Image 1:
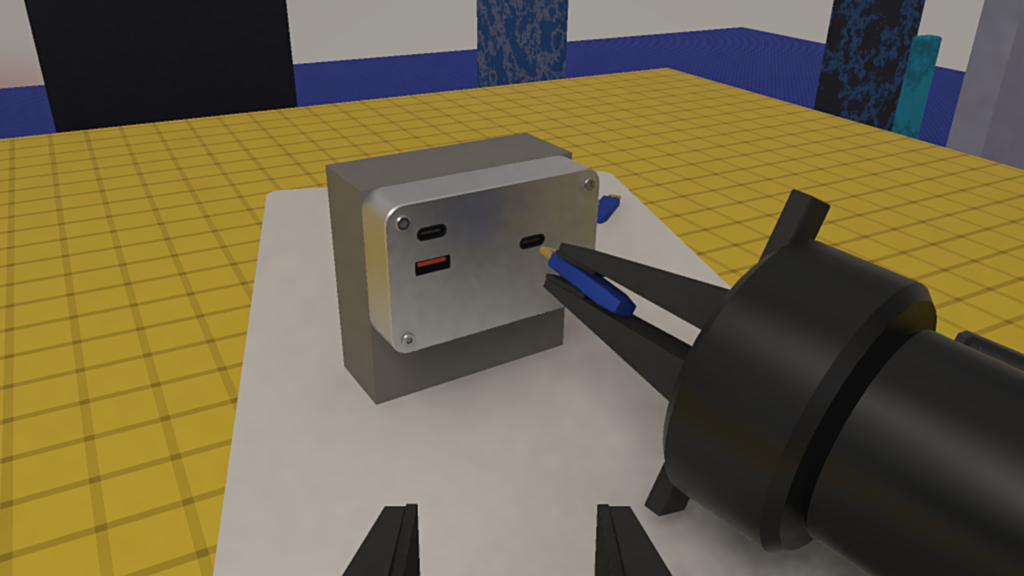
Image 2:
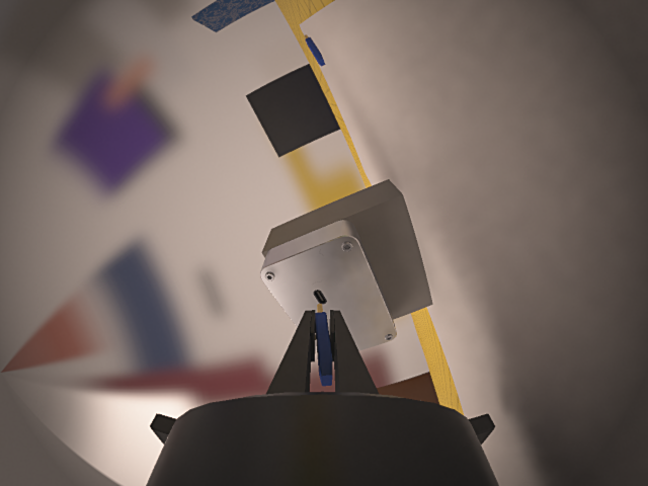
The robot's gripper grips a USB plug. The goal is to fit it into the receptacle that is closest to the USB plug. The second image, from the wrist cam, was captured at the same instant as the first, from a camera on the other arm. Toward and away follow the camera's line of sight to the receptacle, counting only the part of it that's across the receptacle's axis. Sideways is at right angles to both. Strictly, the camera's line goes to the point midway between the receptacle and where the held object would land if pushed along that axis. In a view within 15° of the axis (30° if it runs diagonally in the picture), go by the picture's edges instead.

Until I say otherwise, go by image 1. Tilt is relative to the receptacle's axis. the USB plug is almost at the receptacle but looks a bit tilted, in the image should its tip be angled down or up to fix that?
its tip should be angled down.
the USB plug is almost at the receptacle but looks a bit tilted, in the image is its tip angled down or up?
its tip is angled up.
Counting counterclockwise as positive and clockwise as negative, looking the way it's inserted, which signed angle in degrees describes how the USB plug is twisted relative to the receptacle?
-25°
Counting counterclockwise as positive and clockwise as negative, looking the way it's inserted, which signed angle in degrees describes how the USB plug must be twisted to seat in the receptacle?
25°
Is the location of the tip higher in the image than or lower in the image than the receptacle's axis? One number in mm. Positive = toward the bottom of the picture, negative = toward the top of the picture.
-0.1
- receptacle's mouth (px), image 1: (532, 241)
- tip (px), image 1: (548, 251)
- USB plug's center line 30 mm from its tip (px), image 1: (605, 293)
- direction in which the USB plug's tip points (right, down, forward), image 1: [-0.53, -0.46, 0.72]
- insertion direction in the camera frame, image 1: [-0.53, -0.38, 0.75]
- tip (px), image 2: (319, 309)
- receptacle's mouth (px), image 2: (320, 297)
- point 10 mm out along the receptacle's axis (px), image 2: (319, 310)
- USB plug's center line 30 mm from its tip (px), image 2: (324, 360)
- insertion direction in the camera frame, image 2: [0.00, -0.48, 0.88]
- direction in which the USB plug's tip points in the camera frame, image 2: [-0.08, -0.46, 0.89]
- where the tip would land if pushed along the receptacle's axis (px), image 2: (319, 296)
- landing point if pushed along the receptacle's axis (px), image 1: (532, 241)
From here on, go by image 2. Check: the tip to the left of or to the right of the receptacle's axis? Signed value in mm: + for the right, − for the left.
-0.1
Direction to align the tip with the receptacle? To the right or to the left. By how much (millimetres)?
right, 0.1 mm
